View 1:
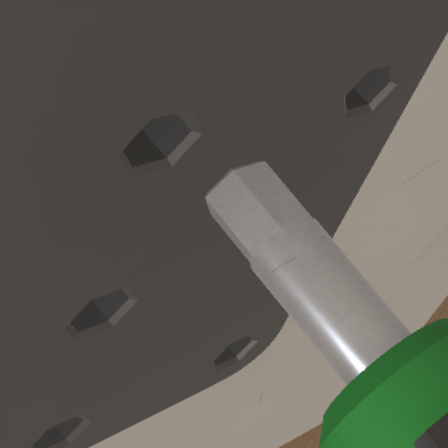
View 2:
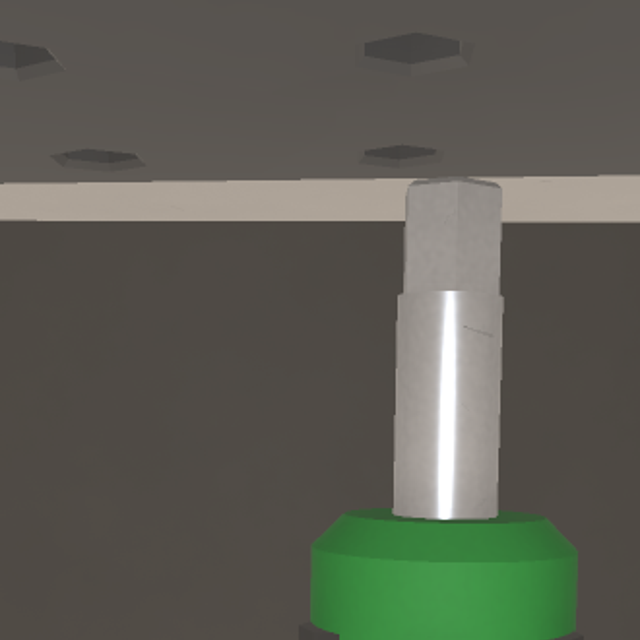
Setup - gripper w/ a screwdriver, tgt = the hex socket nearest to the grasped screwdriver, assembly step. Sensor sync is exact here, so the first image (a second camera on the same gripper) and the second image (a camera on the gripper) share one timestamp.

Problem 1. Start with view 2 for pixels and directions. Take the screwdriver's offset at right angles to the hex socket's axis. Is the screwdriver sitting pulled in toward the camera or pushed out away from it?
Pushed out away from the camera, 1.8 mm.

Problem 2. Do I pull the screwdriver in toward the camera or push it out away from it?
Pull it in toward the camera, 1.8 mm.

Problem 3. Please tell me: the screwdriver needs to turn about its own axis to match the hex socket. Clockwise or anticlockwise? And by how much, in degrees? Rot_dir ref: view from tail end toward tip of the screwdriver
1° anticlockwise

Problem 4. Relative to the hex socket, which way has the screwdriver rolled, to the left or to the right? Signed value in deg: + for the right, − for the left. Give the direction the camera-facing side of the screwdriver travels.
+1

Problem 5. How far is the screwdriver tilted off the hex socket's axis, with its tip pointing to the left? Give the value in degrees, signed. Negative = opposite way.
-2

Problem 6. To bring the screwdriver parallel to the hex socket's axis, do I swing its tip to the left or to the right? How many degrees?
2° left
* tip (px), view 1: (234, 184)
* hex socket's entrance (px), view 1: (162, 143)
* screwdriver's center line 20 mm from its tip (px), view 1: (335, 306)
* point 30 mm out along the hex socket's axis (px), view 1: (312, 318)
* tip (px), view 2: (453, 186)
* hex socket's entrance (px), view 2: (413, 55)
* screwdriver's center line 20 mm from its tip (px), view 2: (447, 406)
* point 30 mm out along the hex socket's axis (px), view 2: (418, 395)
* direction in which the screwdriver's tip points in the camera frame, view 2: [0.02, -1.00, -0.08]
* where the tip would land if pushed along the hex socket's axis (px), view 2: (451, 61)
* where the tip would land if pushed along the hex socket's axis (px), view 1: (180, 121)
